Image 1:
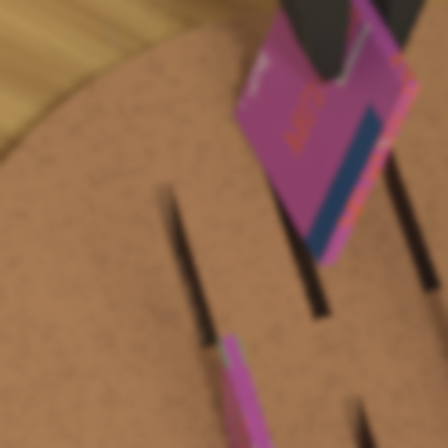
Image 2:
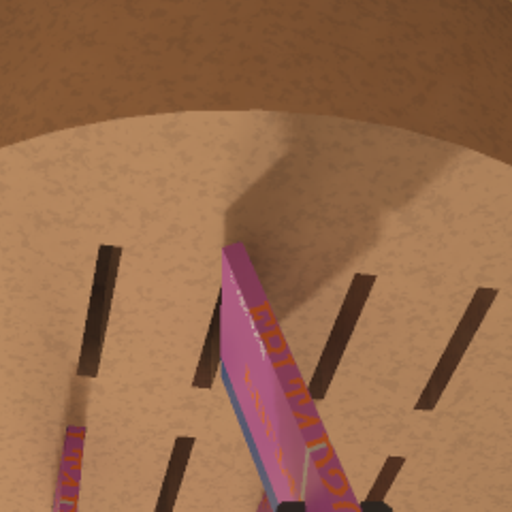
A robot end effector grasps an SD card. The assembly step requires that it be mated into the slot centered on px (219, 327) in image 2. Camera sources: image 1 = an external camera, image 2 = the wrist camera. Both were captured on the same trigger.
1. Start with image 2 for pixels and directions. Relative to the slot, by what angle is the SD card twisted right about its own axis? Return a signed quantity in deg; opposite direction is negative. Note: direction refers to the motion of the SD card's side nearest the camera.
-10
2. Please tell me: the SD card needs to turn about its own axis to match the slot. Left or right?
right
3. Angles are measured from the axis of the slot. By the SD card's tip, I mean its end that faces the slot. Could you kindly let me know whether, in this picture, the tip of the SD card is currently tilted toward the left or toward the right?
The tip is tilted toward the left.
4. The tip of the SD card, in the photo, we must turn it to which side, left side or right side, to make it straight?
right
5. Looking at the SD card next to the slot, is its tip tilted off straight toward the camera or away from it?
Its tip is tilted off toward the camera.
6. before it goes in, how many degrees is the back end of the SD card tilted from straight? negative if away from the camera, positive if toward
-2°
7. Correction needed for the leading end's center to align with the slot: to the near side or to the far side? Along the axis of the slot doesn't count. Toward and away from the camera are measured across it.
far side
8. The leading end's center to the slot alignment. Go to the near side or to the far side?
far side
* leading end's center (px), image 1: (283, 189)
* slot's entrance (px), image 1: (295, 236)
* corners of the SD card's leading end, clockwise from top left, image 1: (233, 116), (248, 113), (334, 264), (318, 267)
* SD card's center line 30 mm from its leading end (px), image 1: (360, 19)
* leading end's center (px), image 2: (229, 311)
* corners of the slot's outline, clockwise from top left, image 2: (228, 258), (251, 261), (211, 389), (190, 387)
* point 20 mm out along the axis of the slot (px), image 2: (219, 506)
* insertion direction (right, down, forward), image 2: [0.00, -0.64, 0.77]
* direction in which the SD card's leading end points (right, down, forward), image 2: [-0.33, -0.63, 0.70]
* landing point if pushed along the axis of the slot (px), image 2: (229, 296)
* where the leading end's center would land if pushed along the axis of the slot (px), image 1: (283, 198)
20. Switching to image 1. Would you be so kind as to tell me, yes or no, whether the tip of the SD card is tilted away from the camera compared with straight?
No
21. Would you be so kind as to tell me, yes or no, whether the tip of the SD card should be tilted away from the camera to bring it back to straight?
Yes
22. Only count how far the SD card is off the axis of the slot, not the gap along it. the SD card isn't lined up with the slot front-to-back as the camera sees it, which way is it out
back, away from the camera
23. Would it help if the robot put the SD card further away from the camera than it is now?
No
